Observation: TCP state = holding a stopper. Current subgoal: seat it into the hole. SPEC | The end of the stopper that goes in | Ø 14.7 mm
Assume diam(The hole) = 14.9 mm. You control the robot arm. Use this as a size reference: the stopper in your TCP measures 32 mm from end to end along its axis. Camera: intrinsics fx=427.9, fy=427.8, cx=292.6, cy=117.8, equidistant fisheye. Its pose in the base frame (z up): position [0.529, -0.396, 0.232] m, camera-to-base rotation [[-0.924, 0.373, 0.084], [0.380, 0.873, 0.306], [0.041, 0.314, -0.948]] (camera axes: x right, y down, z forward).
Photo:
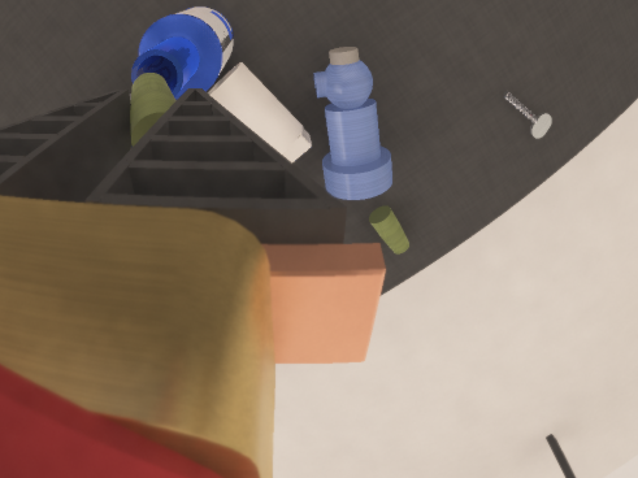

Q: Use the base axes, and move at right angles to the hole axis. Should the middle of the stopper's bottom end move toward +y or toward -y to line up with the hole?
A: -y
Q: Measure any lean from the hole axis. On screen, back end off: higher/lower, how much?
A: Lower, 11°
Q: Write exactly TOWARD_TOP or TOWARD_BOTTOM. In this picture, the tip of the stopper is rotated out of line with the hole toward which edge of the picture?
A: TOWARD_TOP
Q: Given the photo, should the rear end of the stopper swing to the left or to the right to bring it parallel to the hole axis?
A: left
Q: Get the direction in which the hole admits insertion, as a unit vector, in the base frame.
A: [0.00, 0.00, -1.00]
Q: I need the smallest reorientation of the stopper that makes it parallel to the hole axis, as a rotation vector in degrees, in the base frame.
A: [18, 14, 0]
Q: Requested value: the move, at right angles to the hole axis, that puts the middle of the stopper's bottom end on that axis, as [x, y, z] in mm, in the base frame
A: [-1.2, -2.0, 0.0]
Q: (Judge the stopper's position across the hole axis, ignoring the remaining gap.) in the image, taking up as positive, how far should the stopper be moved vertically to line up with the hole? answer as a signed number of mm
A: +2 mm
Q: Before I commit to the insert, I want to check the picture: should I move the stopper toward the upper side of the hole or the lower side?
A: Move it toward the upper side in the picture.
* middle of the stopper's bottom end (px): [149, 89]
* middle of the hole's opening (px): [156, 76]
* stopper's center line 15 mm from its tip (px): [153, 109]
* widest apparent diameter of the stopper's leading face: 36 px
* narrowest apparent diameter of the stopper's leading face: 33 px
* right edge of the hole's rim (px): [177, 75]
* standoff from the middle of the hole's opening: 9 mm
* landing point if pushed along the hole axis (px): [156, 83]
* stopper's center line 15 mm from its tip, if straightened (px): [135, 102]
